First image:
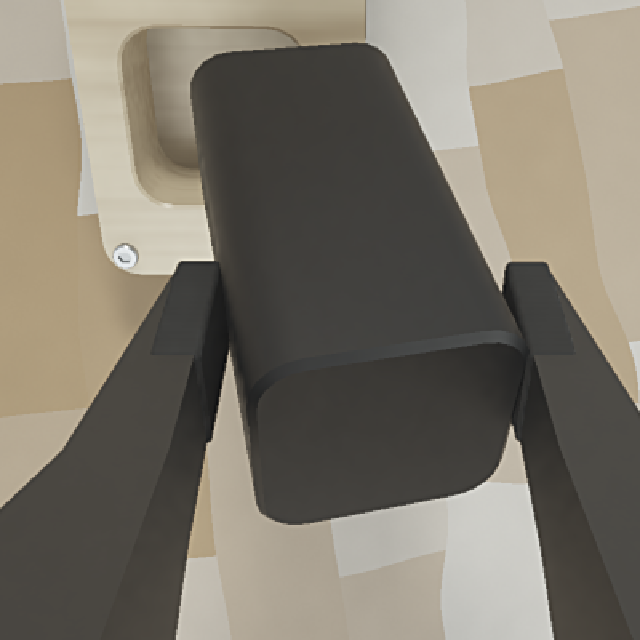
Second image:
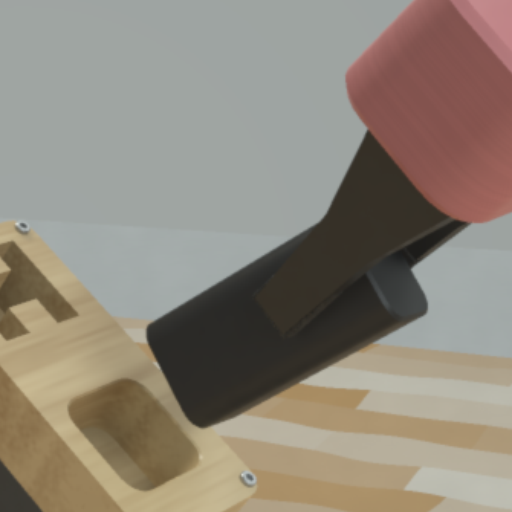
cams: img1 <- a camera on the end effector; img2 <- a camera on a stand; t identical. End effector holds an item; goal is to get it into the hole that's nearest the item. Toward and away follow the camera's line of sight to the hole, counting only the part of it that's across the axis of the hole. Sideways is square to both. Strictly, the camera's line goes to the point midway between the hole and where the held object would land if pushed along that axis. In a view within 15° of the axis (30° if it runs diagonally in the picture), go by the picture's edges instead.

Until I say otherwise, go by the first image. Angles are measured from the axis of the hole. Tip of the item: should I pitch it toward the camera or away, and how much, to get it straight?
Away, 11°

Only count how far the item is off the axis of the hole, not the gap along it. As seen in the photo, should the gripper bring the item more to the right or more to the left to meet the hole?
It should bring it more to the left.

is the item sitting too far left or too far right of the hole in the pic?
too far right

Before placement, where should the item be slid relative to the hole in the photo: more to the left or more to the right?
It should be slid more to the left.

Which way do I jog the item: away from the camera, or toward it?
away

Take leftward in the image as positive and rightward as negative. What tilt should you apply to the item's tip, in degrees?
-19°

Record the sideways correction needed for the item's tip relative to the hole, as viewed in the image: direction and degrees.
Right, 19°
